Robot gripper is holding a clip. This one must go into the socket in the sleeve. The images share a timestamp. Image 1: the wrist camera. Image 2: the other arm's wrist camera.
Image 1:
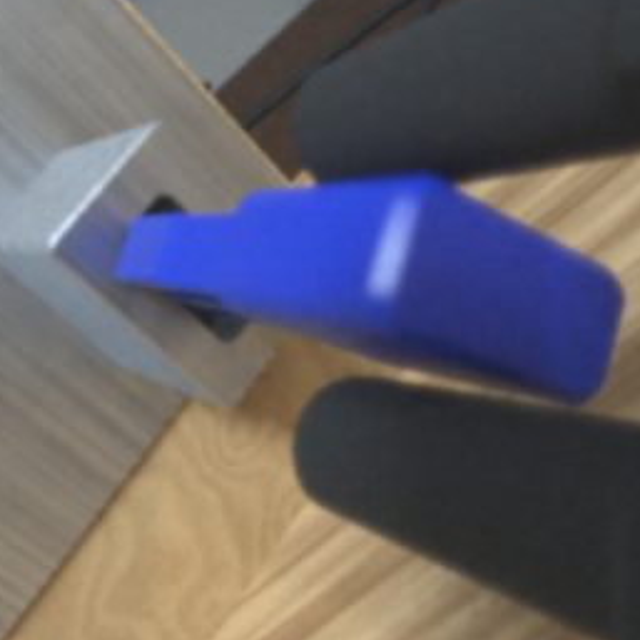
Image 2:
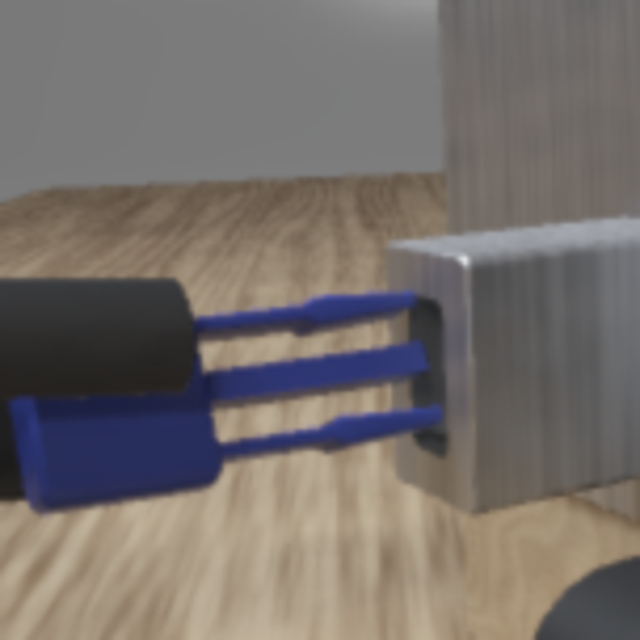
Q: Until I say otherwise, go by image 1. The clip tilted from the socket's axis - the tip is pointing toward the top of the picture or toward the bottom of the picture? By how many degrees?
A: 0 degrees
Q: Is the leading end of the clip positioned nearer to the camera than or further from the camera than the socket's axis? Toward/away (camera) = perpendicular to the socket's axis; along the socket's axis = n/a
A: Nearer
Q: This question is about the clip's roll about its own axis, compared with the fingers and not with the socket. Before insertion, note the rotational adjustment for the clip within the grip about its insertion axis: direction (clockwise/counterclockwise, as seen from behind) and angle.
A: Counterclockwise, 18°
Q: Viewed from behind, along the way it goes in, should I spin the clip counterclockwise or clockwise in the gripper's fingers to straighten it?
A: counterclockwise
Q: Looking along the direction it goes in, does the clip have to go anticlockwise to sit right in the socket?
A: No
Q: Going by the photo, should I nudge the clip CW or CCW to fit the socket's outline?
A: Nudge it 23° CW.
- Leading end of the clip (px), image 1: (185, 269)
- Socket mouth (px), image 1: (197, 270)
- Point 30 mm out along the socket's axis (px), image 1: (338, 284)
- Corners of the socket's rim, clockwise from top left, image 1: (163, 187), (269, 295), (228, 349), (116, 244)
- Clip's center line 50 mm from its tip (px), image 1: (495, 299)
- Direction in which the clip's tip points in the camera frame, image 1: [-0.47, -0.06, 0.88]
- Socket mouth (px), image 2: (427, 376)
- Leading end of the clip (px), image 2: (415, 362)
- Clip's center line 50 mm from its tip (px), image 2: (36, 414)
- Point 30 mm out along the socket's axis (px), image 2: (209, 408)
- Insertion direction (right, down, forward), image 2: [0.88, -0.07, 0.47]
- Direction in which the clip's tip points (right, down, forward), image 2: [0.88, -0.07, 0.47]
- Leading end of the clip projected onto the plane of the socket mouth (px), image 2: (422, 361)
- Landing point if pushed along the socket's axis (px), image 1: (181, 269)
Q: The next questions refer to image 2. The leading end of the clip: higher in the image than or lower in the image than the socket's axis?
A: Higher
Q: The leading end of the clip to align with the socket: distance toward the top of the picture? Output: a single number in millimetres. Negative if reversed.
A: -2.1
